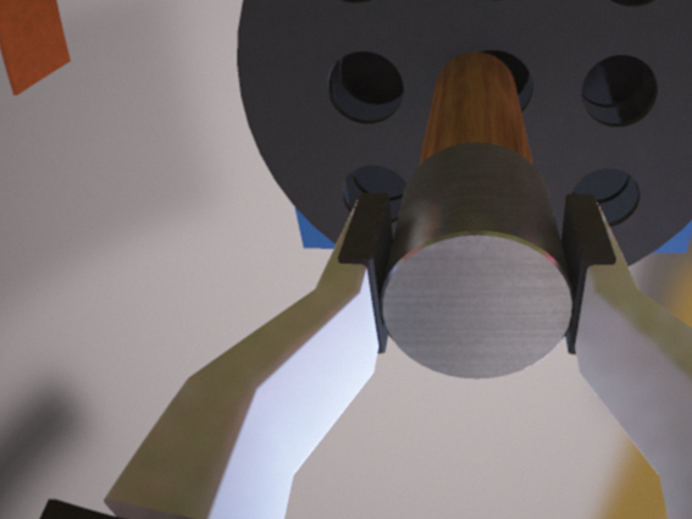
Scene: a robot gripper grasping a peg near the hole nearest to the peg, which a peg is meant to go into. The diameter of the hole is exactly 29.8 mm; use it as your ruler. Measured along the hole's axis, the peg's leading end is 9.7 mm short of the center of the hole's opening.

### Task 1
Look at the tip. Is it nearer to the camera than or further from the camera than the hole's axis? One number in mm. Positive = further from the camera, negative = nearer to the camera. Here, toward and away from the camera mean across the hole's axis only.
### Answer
-3

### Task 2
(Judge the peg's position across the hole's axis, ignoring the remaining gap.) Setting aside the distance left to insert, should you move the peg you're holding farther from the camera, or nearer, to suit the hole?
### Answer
Farther

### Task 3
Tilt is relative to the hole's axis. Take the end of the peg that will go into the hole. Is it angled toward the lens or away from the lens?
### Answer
Away from the lens

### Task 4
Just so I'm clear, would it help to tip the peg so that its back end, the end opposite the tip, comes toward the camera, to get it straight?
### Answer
No

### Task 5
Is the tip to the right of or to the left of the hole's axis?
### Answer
left

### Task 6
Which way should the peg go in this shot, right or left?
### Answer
It should go right.

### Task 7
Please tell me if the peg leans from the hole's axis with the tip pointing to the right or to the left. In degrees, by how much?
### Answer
left, 1.5 degrees

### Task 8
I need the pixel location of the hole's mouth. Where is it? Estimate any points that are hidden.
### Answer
[492, 87]

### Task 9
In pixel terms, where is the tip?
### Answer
[475, 88]

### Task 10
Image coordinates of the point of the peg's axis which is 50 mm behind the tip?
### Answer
[475, 145]

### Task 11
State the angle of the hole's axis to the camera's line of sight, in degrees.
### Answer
21.1 degrees

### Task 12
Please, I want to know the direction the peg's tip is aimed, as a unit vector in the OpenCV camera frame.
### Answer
[-0.01, -0.52, 0.85]

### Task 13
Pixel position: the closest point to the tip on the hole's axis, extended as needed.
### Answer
[492, 97]

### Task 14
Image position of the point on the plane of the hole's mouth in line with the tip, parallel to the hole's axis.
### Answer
[475, 79]
